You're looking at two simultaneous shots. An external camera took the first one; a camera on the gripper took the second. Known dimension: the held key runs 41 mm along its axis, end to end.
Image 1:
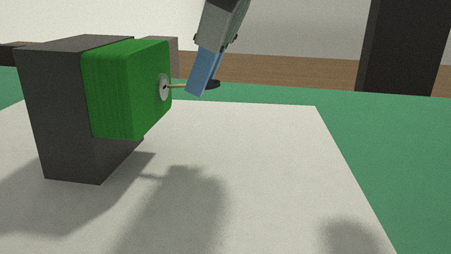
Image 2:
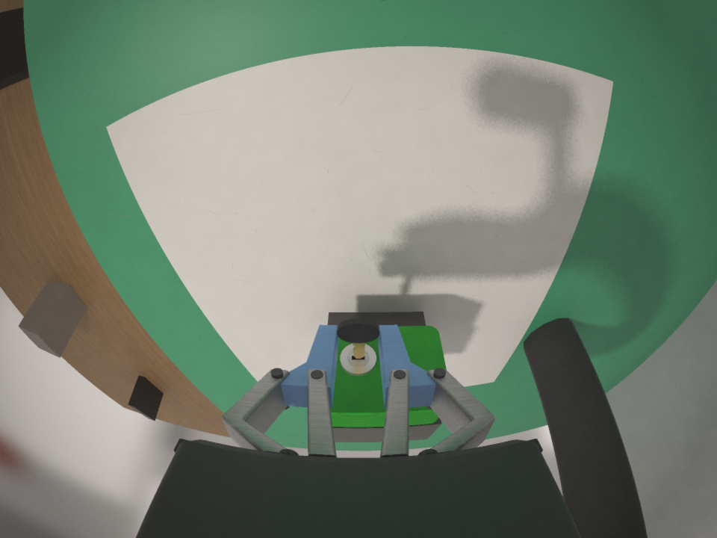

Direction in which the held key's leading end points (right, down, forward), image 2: [0.00, 0.67, 0.75]
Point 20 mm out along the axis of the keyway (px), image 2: (358, 338)
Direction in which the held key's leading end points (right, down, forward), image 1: [-0.98, 0.01, 0.20]
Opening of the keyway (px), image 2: (358, 357)
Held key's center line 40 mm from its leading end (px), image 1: (218, 84)
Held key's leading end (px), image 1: (167, 86)
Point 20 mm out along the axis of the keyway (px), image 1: (189, 88)
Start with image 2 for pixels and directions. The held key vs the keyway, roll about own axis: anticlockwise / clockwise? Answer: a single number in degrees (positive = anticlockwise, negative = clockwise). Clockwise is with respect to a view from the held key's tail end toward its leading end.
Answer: 0.0
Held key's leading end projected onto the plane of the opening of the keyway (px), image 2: (358, 359)
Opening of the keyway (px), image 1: (164, 87)
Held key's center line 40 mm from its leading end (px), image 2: (358, 321)
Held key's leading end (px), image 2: (358, 357)
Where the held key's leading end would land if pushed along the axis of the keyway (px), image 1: (164, 86)
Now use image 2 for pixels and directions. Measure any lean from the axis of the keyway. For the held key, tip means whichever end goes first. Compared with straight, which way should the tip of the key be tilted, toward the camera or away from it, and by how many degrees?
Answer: Toward the camera, 6.4°
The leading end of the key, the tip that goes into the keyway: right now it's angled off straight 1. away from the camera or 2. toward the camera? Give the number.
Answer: 1
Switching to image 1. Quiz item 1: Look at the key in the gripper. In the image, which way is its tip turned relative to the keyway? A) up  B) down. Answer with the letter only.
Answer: B
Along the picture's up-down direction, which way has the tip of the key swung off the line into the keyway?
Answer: Downward
